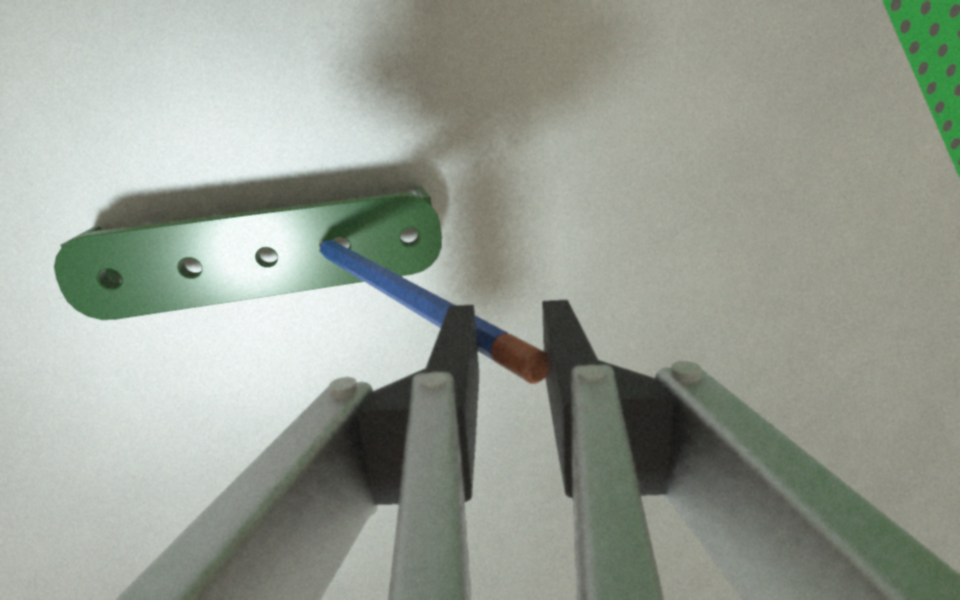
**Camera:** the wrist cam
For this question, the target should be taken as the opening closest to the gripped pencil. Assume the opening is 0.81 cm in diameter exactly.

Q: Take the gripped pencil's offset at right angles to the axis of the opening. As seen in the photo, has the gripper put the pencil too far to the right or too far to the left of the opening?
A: It has put it too far to the left.
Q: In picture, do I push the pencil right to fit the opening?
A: Yes
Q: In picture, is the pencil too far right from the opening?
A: No
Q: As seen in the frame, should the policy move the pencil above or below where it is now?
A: Below
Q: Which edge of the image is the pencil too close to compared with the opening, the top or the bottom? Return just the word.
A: top
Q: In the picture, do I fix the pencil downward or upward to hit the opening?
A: Fix it downward in the picture.
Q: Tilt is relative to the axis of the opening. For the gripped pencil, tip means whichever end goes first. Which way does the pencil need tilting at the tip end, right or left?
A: Right
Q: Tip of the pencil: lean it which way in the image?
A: Right
